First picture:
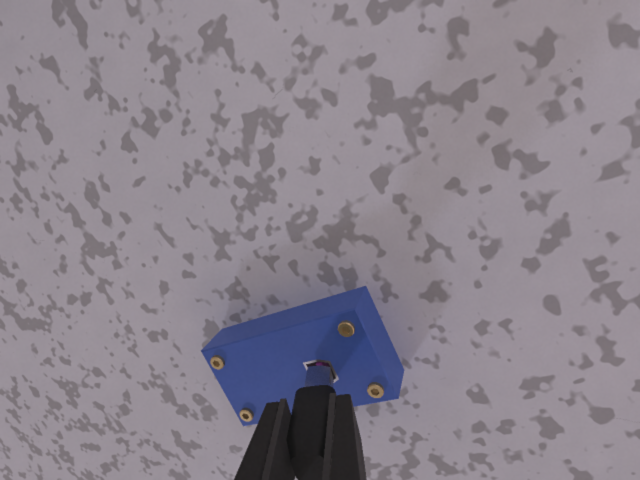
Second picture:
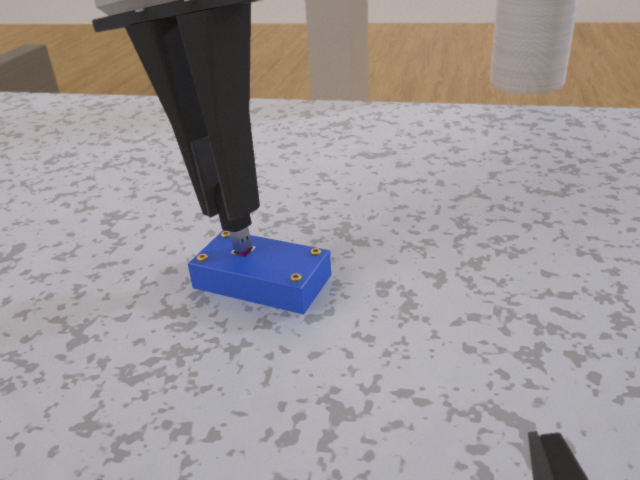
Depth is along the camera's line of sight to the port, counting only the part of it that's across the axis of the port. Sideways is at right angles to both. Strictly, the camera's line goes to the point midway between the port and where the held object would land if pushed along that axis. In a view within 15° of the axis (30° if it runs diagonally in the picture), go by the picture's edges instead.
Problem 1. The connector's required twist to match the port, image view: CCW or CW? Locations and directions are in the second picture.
CCW
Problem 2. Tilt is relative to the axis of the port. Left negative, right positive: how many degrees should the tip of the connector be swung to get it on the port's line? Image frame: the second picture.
-4°
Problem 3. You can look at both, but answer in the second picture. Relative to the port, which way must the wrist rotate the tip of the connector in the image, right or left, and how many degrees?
Left, 4 degrees
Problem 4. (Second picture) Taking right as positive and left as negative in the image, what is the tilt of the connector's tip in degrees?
4°
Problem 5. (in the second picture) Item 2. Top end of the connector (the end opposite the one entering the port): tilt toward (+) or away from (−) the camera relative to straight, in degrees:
-12°
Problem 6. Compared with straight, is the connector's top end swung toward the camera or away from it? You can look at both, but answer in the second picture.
The top end is swung away from the camera.
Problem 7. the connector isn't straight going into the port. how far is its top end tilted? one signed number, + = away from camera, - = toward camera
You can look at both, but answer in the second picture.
+12°
